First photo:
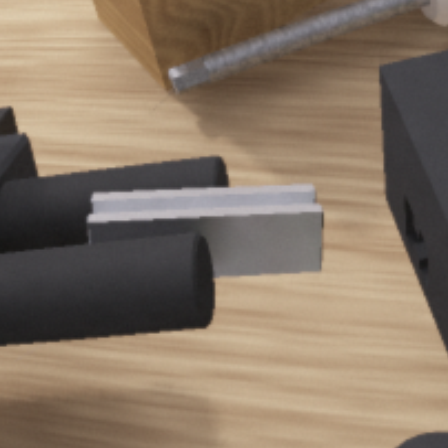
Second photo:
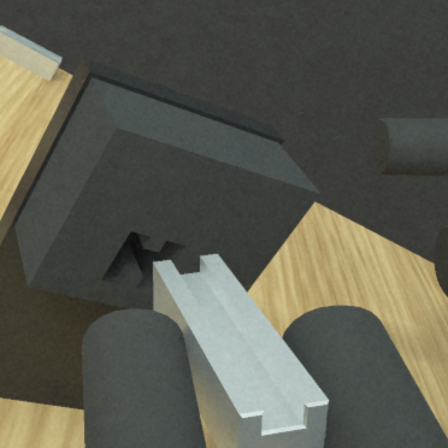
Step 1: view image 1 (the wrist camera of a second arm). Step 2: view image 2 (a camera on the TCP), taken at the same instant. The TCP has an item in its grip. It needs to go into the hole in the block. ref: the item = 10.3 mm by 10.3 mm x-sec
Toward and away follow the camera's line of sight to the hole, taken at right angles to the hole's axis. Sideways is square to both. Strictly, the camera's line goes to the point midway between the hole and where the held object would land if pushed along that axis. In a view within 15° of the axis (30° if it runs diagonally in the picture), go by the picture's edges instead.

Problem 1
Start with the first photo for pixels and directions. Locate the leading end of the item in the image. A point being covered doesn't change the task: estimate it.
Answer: (317, 227)
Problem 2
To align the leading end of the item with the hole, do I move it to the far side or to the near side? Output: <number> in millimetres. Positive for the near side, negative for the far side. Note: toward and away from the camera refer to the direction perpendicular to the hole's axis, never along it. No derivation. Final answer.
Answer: -5.7
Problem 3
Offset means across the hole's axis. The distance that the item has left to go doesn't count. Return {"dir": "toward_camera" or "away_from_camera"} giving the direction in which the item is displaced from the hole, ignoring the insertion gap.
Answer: {"dir": "toward_camera"}
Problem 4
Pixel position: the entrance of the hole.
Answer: (416, 242)
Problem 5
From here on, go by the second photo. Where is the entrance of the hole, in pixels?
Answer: (143, 262)
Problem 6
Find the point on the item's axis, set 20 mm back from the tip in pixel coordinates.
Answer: (232, 363)
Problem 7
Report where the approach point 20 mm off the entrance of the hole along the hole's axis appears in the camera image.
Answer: (179, 347)
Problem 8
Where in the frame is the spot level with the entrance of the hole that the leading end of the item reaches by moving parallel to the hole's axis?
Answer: (155, 224)
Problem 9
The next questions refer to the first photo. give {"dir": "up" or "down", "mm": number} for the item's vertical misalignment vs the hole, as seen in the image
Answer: {"dir": "up", "mm": 6.5}
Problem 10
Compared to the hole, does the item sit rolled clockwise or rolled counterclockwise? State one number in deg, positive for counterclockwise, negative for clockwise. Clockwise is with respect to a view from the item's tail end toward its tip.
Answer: 27
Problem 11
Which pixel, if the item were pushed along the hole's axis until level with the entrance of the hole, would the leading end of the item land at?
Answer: (411, 201)
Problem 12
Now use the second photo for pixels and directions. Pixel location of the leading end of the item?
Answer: (184, 286)
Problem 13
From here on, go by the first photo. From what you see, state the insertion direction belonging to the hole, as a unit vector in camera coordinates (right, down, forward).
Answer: [0.94, -0.27, 0.21]
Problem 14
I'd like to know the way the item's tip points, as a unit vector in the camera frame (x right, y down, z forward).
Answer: [0.95, -0.05, 0.29]
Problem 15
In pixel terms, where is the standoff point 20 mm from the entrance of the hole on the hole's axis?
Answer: (299, 274)
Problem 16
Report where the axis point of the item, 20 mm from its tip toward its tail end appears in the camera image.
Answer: (189, 233)
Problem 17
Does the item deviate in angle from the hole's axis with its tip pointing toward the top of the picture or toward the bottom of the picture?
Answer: down
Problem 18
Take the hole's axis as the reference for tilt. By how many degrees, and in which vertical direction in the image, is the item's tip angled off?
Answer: 13° down
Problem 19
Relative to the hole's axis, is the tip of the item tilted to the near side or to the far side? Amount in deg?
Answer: far side, 5°
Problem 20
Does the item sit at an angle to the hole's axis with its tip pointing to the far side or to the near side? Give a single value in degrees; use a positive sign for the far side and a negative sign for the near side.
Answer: 5
